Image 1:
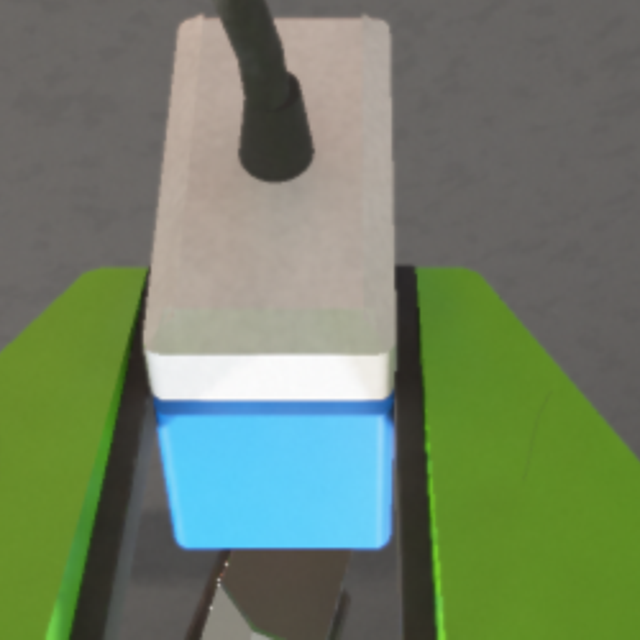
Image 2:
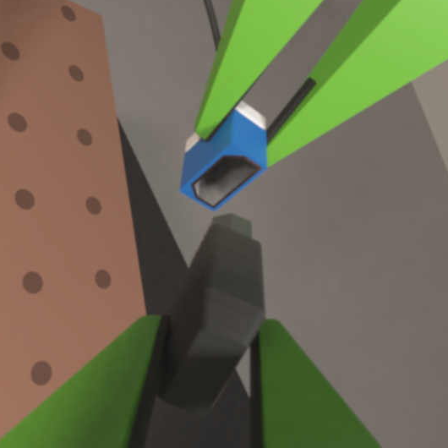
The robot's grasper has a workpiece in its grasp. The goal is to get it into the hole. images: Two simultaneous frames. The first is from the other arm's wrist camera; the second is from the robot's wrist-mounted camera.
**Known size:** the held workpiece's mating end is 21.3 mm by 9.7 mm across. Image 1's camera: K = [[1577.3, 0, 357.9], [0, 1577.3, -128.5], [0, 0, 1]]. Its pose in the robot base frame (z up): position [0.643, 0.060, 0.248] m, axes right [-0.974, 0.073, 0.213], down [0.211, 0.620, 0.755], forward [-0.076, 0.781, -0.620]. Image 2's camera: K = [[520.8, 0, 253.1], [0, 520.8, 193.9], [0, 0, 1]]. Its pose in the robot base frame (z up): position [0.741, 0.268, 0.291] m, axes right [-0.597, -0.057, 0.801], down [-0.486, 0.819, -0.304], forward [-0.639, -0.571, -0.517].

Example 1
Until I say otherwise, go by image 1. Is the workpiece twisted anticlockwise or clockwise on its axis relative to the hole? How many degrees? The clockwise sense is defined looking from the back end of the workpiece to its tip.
15° anticlockwise
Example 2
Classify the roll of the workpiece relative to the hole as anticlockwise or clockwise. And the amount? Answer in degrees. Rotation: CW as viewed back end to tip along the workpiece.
15° anticlockwise
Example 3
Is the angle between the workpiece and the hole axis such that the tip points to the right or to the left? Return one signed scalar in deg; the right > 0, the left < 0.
17
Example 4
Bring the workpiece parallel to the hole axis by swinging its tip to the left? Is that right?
Yes
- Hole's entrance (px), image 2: (222, 179)
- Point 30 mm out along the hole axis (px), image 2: (217, 256)
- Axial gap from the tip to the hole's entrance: 26.3 mm
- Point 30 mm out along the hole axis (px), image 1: (298, 557)
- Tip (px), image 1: (298, 536)
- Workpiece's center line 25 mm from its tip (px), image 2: (212, 295)
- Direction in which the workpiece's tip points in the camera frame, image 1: [0.26, -0.89, -0.38]
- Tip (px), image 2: (218, 246)
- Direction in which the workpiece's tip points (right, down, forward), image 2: [-0.01, -0.36, 0.93]
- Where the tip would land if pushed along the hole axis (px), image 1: (289, 371)
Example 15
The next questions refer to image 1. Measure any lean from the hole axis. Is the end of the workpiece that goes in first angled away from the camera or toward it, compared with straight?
away
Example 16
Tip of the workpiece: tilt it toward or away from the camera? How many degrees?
Toward, 18°
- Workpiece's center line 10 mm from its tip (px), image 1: (269, 620)
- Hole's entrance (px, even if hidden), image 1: (288, 372)
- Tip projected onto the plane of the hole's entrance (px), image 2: (222, 179)
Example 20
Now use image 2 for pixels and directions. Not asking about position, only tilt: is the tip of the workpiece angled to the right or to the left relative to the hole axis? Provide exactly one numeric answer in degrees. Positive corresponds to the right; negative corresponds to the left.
1
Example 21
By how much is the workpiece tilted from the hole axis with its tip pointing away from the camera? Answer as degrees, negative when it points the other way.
24
